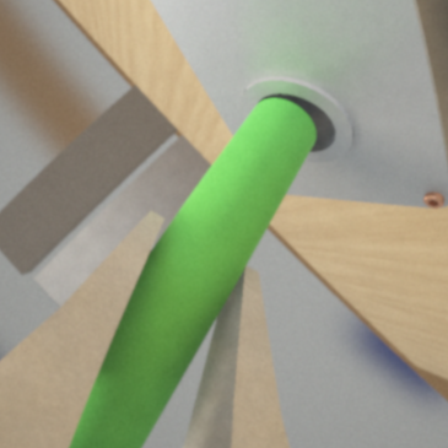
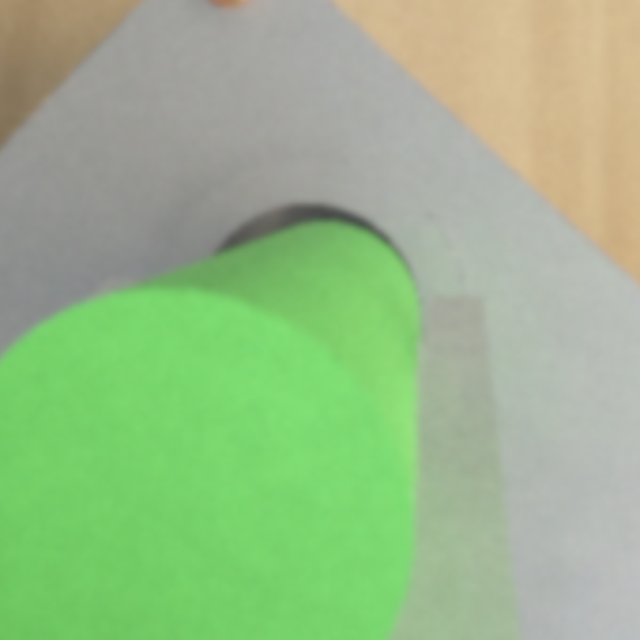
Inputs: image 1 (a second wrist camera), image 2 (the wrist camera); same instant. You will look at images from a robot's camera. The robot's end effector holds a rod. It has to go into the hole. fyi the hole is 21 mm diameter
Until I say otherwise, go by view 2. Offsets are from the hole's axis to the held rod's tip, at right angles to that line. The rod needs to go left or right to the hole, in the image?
Left
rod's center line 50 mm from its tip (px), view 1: (177, 293)
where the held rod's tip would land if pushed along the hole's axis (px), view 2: (330, 317)
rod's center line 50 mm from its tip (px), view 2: (271, 390)
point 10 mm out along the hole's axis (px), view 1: (280, 155)
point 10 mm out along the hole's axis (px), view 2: (284, 309)
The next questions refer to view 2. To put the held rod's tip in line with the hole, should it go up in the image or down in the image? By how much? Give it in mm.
0.0 mm
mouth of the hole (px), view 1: (294, 124)
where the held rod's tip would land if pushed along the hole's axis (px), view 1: (287, 119)
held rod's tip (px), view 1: (283, 127)
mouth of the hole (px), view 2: (306, 316)
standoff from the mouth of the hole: 2.5 mm
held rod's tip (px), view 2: (326, 315)
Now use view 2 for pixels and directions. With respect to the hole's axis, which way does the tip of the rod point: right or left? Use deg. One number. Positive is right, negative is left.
-6
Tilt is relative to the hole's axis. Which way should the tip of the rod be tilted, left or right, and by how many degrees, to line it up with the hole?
Right, 6 degrees
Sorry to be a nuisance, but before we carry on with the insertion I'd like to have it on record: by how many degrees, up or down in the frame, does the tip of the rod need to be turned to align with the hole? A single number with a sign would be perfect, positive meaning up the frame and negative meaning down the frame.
-8°
